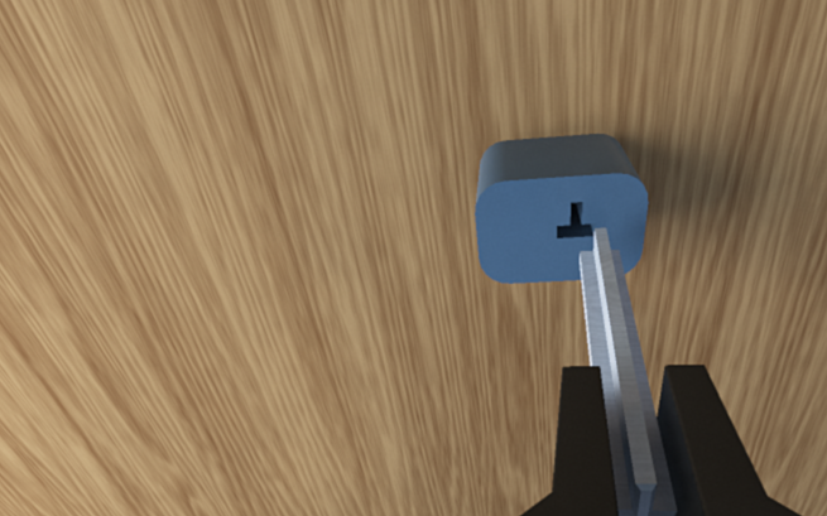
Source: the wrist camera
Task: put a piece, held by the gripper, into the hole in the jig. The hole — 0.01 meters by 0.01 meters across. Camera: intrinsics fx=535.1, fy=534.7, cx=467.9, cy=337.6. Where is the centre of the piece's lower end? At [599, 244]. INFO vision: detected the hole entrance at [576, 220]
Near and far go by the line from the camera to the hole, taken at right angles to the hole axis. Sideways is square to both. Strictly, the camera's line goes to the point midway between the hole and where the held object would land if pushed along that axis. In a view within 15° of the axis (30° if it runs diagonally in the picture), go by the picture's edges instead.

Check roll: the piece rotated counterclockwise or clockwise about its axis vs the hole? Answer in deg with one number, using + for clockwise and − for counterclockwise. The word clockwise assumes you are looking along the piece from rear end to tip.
-1
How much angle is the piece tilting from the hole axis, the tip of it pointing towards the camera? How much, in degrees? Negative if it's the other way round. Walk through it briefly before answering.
Tip at [599, 244]
50 mm back along its center line: [621, 378]
If it were straight, that would be at [639, 369]
The difference has a component of 4.8 px away from the camera
At about 4.15 px/mm, that's 4.8 / 4.15 = 1.2 mm
Its rear end leans asin(1.2 / 50) = 1° that way, so its tip points towards the camera
Final answer: 1
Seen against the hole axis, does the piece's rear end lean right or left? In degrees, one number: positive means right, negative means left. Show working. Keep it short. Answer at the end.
Tip at [599, 244]
50 mm back along its center line: [621, 378]
If it were straight, that would be at [639, 369]
The difference has a component of 18.9 px left
At about 5.73 px/mm, that's 18.9 / 5.73 = 3.3 mm
Its rear end leans asin(3.3 / 50) = 4° that way, so its tip points right
Final answer: -4
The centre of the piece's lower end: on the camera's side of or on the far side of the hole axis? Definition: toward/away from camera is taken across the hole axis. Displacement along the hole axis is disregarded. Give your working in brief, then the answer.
Tip at [599, 244], hole at [576, 220]
Gap along the axis ≈ 8.8 mm
Pushed straight in, it lands at [594, 229]
Its miss has a component of 14.4 px away from the camera
Scale that way ≈ 3.4 px/mm
Offset = 14.4 / 3.4 = 4.2 mm
Final answer: far side
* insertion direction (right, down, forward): [0.05, -0.59, 0.80]
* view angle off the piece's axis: 30°
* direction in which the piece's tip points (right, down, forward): [0.11, -0.63, 0.77]
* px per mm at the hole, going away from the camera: 3.4
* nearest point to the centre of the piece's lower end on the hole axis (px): [579, 234]
